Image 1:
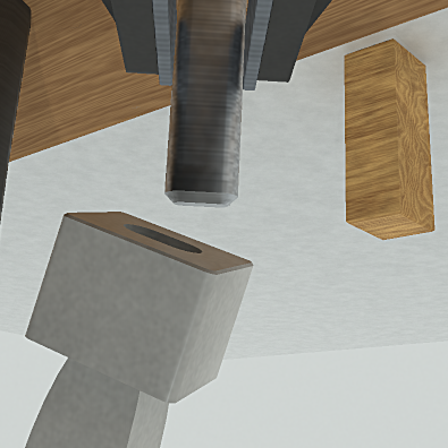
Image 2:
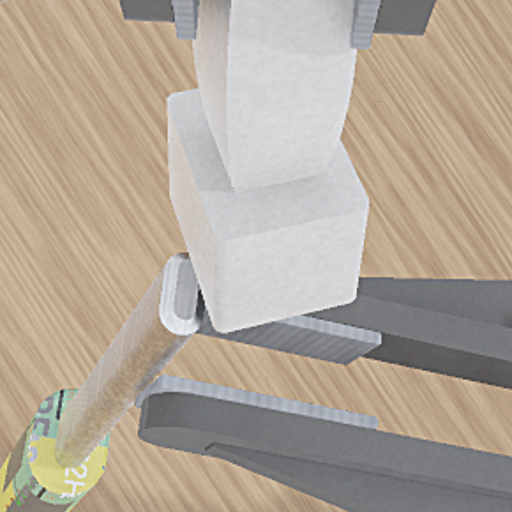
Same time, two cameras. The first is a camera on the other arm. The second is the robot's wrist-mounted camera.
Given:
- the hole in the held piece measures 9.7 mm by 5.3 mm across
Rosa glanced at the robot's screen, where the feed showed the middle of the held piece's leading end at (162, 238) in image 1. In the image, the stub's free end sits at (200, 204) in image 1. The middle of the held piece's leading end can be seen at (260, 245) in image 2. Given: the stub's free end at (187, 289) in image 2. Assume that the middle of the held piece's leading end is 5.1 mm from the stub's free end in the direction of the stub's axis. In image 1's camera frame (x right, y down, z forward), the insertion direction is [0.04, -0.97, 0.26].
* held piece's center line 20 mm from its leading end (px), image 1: (108, 405)
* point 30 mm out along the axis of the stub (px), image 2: (282, 165)
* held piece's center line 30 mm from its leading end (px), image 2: (271, 19)
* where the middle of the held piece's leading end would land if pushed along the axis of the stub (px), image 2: (244, 263)
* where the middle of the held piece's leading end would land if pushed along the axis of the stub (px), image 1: (166, 193)

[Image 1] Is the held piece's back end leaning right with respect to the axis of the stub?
no

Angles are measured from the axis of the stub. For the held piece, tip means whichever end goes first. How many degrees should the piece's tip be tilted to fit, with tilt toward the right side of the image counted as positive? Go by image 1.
-14°

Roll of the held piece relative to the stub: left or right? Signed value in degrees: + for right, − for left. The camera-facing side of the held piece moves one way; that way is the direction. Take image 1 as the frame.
-19

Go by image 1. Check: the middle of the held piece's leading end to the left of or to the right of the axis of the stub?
left

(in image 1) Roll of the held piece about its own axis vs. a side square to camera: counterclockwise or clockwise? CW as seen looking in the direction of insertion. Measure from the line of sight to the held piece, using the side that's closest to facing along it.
counterclockwise

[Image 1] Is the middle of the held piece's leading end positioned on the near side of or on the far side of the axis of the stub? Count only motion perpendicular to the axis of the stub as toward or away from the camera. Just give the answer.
near side

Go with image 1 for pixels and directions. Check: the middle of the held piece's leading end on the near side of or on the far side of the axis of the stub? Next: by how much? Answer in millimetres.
near side, 5.7 mm

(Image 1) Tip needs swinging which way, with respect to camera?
Away from the camera.

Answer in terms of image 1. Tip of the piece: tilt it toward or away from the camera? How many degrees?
Away, 18°

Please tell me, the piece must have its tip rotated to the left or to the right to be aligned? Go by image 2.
To the left.

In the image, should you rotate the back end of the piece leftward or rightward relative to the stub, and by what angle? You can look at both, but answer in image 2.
Rightward, 16°
